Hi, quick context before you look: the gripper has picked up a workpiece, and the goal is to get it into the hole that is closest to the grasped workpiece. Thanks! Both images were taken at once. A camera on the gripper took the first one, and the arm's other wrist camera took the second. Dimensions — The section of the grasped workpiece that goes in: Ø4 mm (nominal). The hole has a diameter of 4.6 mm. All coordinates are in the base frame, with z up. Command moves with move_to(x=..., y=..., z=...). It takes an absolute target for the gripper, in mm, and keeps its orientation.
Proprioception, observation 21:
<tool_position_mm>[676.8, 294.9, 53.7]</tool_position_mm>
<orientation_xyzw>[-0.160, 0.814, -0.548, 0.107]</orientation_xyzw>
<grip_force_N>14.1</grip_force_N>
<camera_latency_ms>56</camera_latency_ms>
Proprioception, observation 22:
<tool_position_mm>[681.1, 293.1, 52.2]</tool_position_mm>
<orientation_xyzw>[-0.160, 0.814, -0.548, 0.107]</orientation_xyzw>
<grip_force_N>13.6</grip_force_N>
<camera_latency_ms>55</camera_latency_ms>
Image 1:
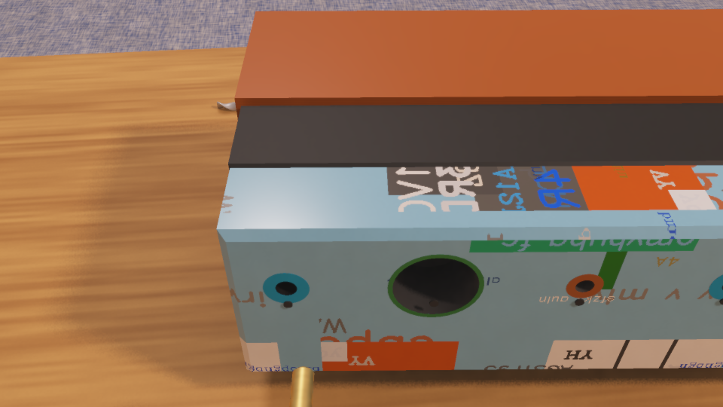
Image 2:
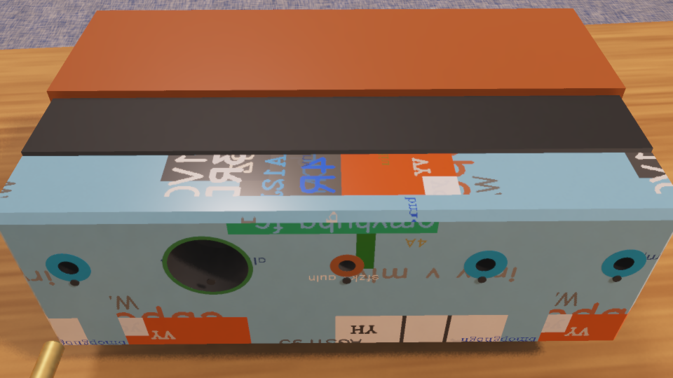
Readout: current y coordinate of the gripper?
293.1
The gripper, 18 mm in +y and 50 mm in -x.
move_to(x=631.1, y=311.1, z=52.2)
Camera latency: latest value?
55 ms
